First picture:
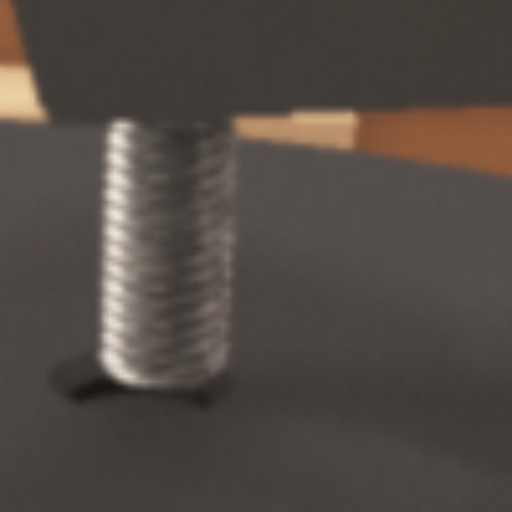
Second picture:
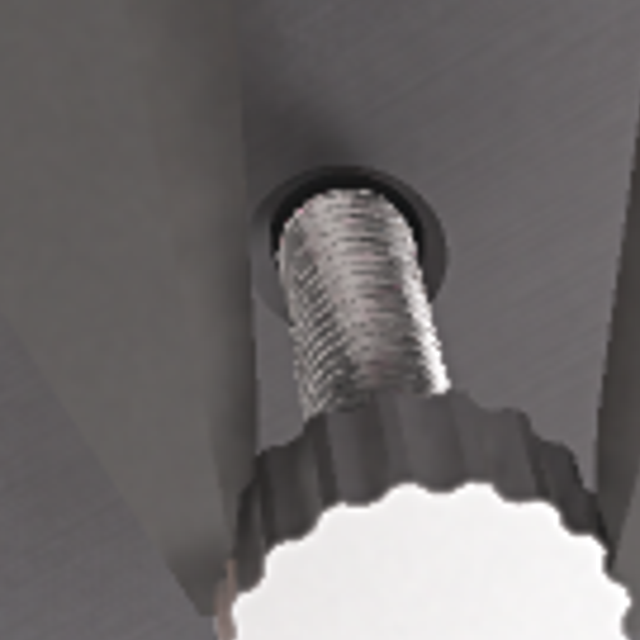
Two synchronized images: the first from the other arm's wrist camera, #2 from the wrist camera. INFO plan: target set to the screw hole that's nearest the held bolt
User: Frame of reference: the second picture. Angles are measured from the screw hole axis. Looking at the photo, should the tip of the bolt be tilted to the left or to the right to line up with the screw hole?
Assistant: To the right.
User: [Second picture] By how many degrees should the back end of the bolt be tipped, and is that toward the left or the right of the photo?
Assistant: 8°, toward the left.
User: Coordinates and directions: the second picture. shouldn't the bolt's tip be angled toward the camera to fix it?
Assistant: yes
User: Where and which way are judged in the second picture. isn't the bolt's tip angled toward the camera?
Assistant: no
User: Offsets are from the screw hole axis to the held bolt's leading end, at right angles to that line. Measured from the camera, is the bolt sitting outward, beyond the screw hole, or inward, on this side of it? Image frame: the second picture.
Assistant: Inward
